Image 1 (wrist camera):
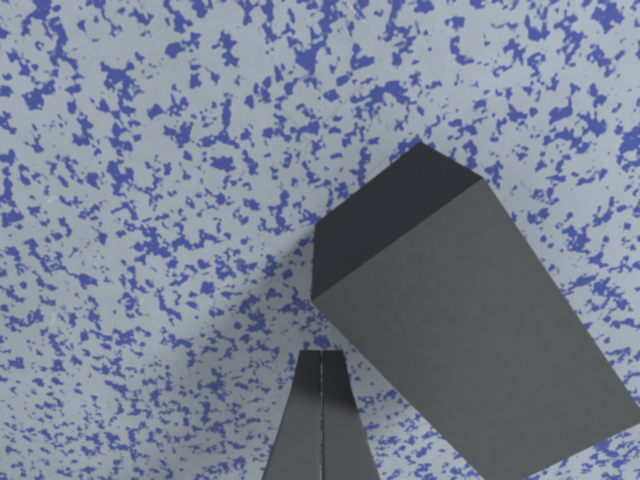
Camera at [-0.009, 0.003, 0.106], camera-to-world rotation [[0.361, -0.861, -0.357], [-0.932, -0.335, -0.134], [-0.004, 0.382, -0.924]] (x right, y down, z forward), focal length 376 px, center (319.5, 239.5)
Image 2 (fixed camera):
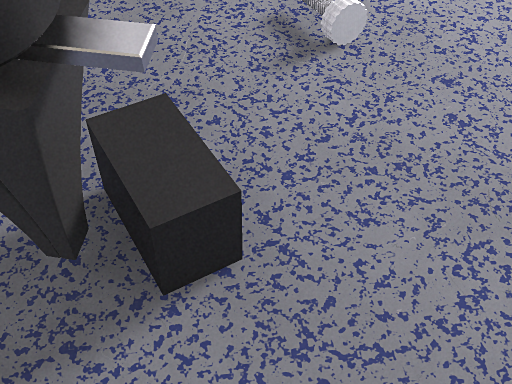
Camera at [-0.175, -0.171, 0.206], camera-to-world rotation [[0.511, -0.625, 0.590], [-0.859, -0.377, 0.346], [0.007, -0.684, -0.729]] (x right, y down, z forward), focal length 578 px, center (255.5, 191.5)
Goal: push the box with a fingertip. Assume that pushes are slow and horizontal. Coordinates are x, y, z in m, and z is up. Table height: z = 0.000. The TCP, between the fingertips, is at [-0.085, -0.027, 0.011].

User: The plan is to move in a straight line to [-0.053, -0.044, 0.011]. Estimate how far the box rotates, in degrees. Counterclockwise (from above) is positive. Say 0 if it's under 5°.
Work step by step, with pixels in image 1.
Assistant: The push goes from [321, 364] to [415, 302].
In image 1, it goes mostly right.
The center of mass is at [456, 307]. Projected to the push's height, it's at [444, 287].
The push's line passes through the center of mass.
Pushing right, through the center of mass, slides it with almost no turn.
Answer: 0

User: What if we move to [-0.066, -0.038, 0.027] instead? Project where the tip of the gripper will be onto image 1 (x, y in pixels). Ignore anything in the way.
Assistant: [386, 366]

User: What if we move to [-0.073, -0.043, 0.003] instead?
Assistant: [378, 336]

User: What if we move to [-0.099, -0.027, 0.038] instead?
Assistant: [301, 476]

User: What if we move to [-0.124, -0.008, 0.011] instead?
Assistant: [230, 433]
